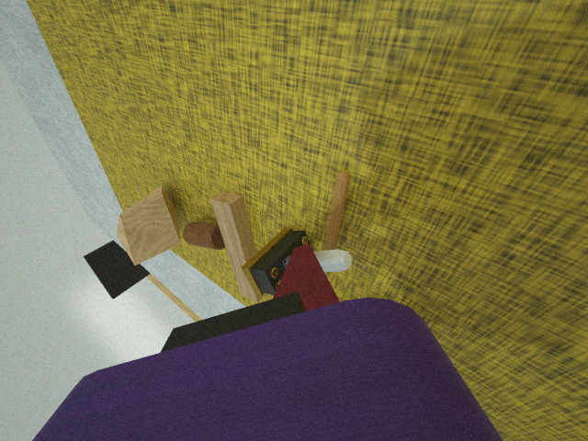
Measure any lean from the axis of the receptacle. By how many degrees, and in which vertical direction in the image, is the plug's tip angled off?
8° down
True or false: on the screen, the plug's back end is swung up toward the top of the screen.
True
